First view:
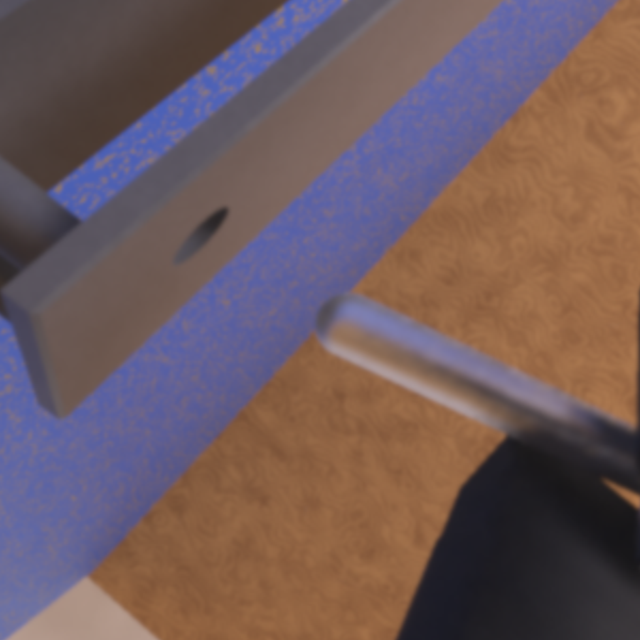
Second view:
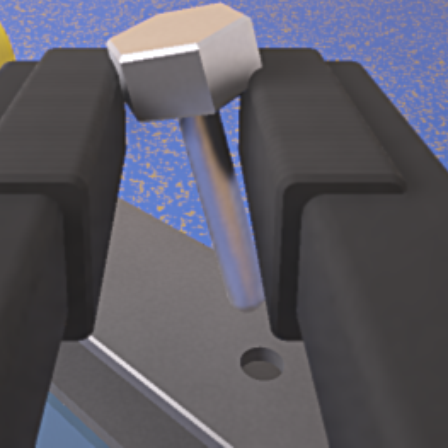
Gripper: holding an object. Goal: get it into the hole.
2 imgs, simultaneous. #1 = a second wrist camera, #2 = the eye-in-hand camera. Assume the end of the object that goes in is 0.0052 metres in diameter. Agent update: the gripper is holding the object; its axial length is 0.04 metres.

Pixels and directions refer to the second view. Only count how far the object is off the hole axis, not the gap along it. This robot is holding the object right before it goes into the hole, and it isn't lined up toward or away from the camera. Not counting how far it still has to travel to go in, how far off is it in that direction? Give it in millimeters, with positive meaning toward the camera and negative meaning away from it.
+2.3 mm

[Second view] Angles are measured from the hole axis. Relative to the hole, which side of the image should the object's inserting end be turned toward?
Left

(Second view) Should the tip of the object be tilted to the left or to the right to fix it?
The tip should be tilted to the left.
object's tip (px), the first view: [319, 310]
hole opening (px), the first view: [201, 235]
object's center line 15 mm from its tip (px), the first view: [487, 390]
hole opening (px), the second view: [262, 363]
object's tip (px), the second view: [250, 307]
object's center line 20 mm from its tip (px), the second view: [215, 177]
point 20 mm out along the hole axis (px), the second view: [267, 241]
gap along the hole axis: 11.2 mm
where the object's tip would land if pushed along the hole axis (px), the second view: [248, 374]
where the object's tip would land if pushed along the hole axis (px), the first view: [205, 220]
